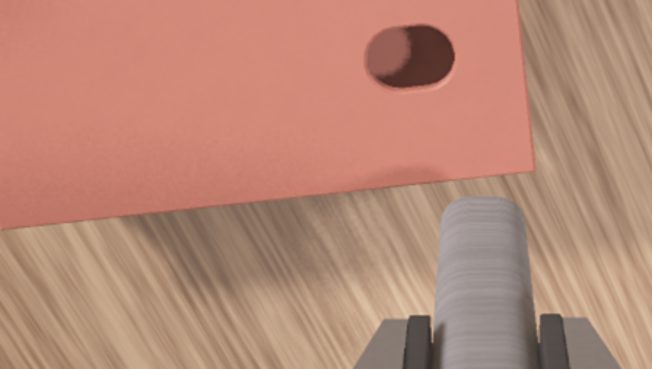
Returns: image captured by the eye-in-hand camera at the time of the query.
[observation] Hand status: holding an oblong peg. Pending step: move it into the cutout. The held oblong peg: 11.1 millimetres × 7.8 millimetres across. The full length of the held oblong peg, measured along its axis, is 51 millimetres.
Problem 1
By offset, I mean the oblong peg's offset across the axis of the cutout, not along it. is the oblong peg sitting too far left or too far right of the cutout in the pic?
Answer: too far right
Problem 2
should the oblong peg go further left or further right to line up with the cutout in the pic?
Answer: further left
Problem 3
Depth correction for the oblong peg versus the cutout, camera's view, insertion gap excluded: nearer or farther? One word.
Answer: nearer
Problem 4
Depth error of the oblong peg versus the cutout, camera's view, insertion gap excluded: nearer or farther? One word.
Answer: farther
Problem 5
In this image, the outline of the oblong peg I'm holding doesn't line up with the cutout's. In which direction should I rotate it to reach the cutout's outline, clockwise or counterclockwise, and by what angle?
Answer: Counterclockwise, 6°.
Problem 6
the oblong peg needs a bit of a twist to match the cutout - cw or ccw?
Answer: ccw
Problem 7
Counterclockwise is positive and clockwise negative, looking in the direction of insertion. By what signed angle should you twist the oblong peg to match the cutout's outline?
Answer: +6°
